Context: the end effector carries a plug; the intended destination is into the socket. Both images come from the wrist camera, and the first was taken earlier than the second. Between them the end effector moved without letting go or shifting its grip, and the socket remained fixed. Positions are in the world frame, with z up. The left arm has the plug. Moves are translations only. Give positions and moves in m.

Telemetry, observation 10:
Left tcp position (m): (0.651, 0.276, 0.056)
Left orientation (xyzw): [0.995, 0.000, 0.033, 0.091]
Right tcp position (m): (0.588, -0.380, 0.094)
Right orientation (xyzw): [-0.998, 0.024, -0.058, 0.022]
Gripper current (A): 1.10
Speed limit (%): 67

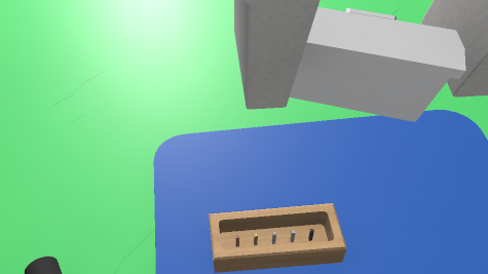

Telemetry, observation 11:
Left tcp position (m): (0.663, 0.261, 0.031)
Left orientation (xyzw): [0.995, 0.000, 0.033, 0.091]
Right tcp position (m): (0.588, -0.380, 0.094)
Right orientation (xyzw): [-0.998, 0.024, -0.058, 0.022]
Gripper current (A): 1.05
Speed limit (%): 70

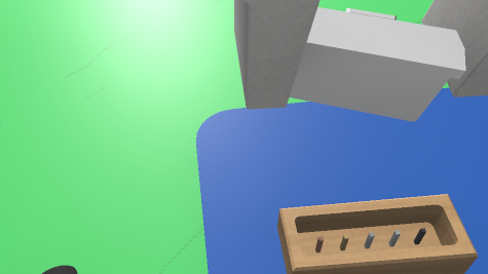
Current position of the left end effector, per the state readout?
(0.663, 0.261, 0.031)

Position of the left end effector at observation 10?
(0.651, 0.276, 0.056)

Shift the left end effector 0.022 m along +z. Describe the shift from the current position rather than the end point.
(0.000, 0.000, 0.022)
